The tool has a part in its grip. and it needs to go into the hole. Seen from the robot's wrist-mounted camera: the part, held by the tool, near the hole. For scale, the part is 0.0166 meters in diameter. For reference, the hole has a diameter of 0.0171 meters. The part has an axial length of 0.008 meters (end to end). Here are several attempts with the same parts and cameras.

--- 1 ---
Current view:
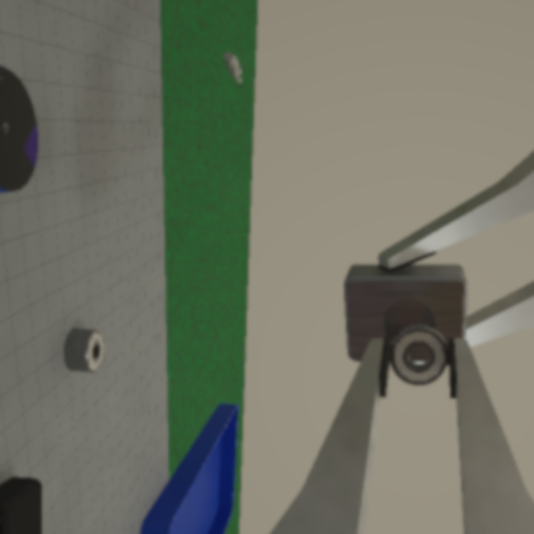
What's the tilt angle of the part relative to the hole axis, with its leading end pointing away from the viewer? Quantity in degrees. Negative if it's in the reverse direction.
16
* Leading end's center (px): (419, 353)

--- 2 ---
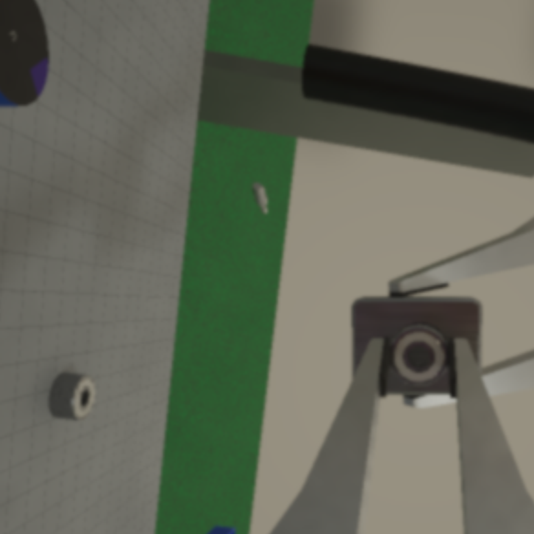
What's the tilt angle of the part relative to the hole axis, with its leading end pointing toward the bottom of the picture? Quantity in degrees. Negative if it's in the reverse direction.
0
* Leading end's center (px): (419, 353)

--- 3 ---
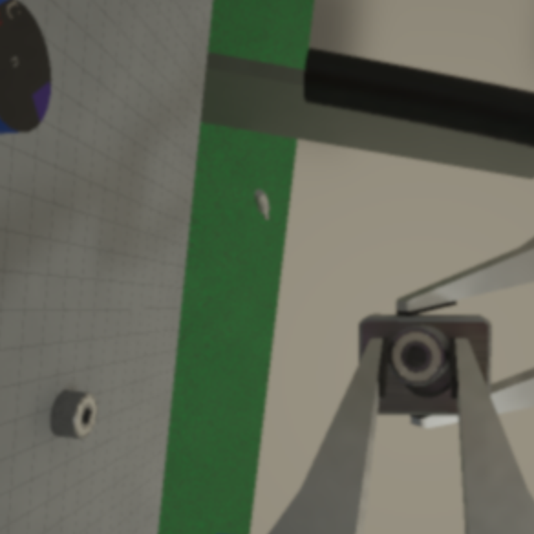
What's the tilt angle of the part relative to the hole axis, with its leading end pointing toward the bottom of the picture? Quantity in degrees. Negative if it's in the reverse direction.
0
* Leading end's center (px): (422, 353)

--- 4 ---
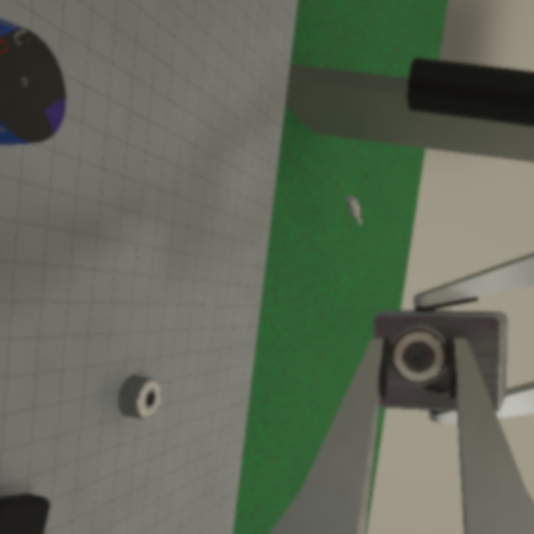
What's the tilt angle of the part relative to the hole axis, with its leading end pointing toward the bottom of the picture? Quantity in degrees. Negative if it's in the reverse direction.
-1
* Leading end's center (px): (419, 353)

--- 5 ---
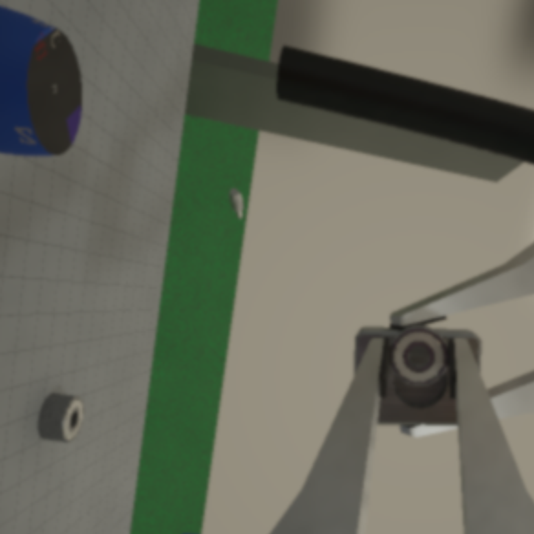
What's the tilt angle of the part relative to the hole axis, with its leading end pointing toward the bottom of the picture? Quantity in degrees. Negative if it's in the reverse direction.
0
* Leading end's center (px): (419, 353)

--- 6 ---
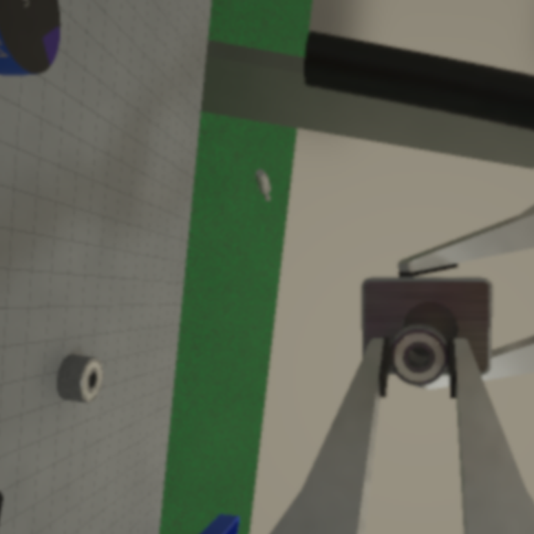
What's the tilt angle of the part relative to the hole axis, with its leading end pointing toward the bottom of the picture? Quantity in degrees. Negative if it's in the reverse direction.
-2
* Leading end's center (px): (419, 352)

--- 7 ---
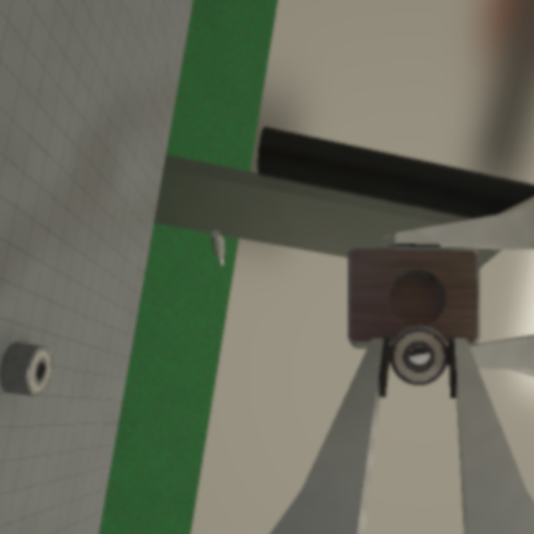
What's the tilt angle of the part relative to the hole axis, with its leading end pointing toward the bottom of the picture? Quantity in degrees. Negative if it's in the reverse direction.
-10
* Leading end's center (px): (419, 353)

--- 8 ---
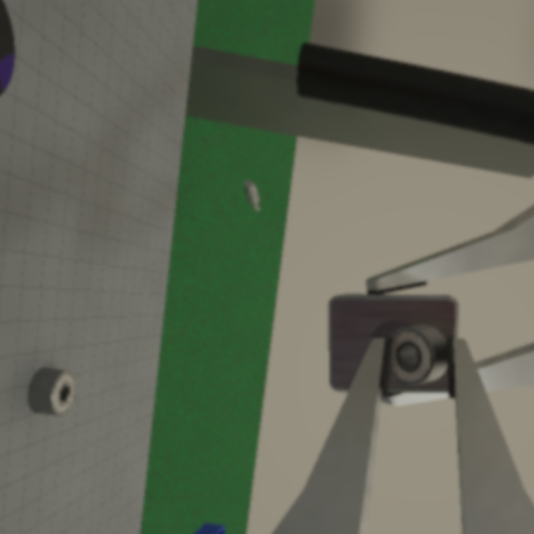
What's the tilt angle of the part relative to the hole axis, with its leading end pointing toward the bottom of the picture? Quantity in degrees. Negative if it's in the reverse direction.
0
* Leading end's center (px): (424, 353)
